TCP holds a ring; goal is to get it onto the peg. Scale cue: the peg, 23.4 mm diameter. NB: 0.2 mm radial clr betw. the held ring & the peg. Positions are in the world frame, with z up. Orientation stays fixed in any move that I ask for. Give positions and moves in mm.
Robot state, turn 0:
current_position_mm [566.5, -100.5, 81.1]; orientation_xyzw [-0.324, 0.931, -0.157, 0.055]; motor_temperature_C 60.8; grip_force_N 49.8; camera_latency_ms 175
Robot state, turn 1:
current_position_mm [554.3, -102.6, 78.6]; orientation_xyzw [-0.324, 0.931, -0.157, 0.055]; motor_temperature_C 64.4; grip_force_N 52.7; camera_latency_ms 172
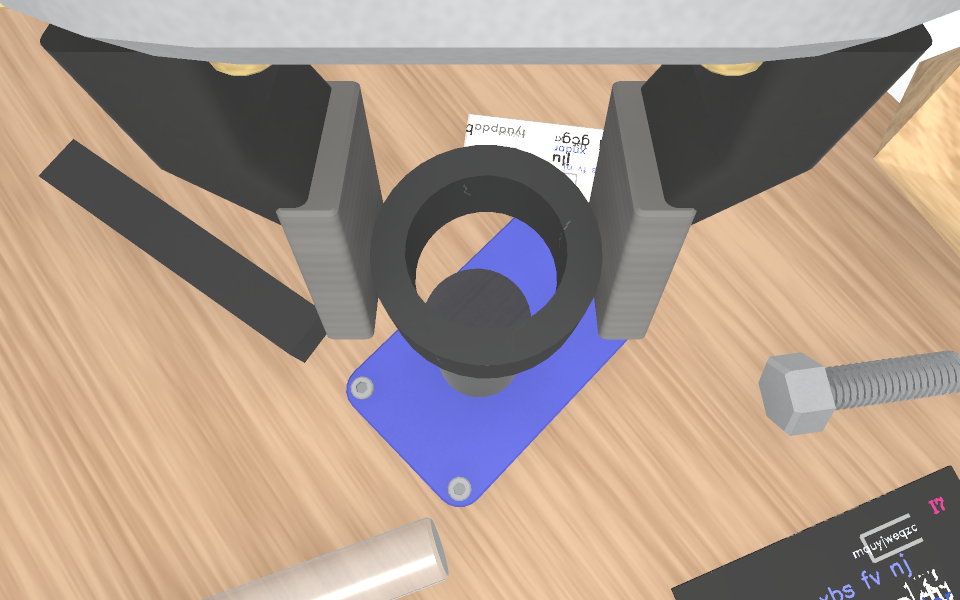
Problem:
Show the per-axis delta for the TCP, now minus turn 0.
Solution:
[-12.2, -2.1, -2.5]
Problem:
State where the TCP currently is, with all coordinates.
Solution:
[554.3, -102.6, 78.6]
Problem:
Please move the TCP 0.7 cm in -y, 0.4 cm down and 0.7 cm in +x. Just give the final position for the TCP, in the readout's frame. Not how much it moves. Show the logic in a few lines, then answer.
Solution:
Now at [554.3, -102.6, 78.6]
Move by [7.0, -7.0, -4.0]
x: 554.3 + 7.0 = 561.3
y: -102.6 - 7.0 = -109.6
z: 78.6 - 4.0 = 74.6
Final answer: [561.3, -109.6, 74.6]
